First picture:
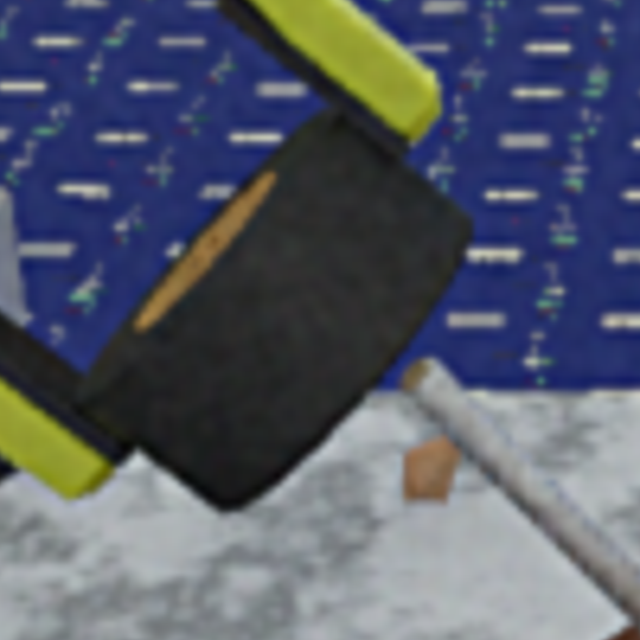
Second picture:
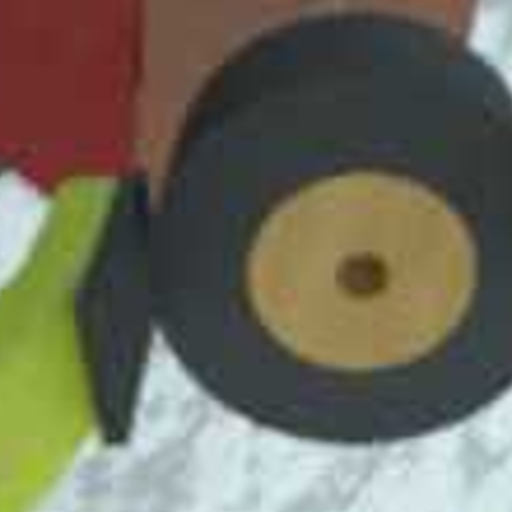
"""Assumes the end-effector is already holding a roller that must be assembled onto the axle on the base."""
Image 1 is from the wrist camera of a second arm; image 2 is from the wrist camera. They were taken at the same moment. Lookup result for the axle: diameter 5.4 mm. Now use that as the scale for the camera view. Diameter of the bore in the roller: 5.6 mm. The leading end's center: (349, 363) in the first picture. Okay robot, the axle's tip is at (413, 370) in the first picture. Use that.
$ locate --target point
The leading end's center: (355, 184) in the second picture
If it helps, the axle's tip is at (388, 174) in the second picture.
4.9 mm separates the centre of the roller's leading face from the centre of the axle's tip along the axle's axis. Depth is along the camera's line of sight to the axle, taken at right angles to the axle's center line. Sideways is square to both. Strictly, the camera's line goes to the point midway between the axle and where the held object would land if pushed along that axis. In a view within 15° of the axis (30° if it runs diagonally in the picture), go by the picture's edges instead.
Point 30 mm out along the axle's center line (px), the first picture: (234, 190)
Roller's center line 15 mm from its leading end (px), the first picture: (247, 283)
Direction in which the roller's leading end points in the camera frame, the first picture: [0.70, 0.64, 0.30]
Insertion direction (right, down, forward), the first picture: [0.57, 0.71, 0.41]
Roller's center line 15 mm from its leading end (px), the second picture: (360, 247)
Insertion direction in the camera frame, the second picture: [-0.19, -0.51, 0.84]
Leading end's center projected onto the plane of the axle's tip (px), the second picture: (348, 163)
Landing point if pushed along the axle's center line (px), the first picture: (377, 392)
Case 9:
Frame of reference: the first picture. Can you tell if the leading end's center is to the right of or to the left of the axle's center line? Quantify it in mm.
4.6 mm left
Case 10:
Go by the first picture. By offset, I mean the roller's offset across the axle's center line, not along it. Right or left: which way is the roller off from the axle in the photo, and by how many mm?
Left, 4.6 mm
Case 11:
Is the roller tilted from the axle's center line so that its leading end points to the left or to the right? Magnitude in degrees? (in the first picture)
6 degrees right
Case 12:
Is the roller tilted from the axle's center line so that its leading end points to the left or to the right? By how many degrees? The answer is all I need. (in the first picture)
6 degrees right
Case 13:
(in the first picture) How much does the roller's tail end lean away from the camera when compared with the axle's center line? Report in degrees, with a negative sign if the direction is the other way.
8
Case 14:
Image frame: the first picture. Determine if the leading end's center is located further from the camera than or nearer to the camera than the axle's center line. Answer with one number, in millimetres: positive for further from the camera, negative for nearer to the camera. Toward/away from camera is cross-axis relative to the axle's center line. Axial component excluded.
3.3
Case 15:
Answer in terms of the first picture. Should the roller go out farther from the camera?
No
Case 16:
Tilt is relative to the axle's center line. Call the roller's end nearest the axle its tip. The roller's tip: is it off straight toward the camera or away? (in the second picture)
Away, by 9°.
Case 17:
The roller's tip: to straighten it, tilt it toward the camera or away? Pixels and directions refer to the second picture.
Toward, by 9°.
